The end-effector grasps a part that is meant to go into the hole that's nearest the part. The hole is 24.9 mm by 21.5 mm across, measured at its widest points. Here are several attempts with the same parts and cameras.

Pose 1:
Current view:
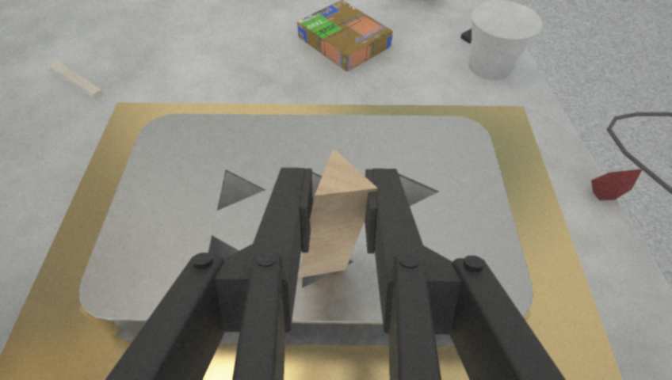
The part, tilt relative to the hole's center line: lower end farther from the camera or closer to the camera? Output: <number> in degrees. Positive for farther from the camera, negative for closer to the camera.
1
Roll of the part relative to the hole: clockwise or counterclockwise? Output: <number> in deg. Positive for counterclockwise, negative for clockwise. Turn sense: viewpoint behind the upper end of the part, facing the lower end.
-15
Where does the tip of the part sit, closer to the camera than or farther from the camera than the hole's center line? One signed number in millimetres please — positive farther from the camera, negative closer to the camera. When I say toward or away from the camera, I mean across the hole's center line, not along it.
-1
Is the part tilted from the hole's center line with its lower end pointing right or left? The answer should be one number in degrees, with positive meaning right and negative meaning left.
-9
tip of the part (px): [318, 261]

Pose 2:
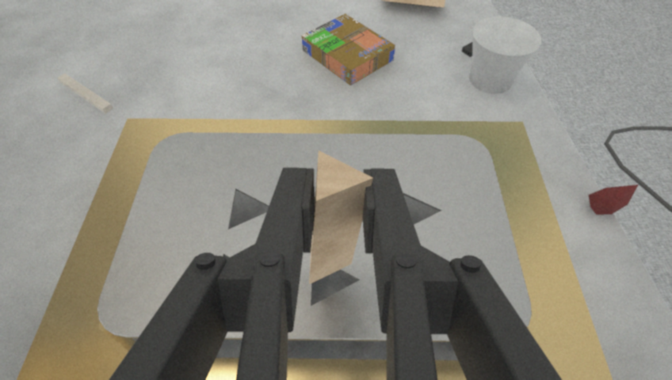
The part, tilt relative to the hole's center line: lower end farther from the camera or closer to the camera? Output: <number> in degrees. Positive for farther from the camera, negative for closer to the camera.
0
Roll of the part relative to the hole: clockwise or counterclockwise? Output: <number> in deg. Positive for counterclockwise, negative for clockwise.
0
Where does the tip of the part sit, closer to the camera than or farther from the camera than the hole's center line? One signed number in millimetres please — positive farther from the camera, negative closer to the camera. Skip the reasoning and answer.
1
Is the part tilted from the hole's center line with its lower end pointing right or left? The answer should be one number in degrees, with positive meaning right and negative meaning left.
-5
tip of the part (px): [323, 262]
